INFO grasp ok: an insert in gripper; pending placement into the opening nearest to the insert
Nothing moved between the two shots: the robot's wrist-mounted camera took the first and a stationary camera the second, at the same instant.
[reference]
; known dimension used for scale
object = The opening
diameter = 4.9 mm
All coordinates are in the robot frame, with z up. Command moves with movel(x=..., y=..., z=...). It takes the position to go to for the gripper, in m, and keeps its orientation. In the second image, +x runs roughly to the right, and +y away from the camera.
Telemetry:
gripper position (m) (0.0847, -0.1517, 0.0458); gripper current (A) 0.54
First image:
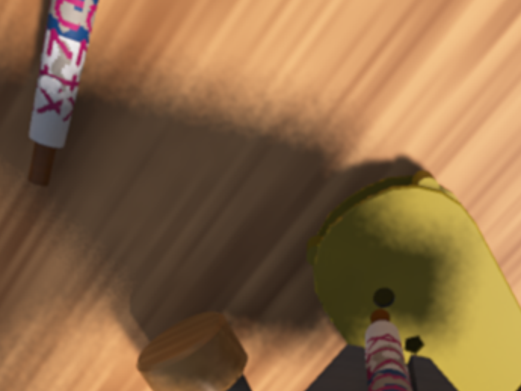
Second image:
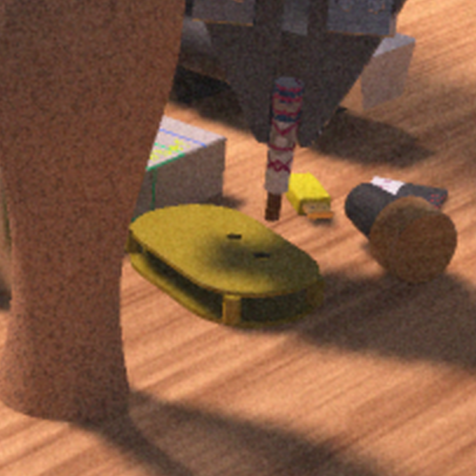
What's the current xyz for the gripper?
(0.0847, -0.1517, 0.0458)
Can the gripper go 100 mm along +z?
movel(x=0.0847, y=-0.1517, z=0.1458)
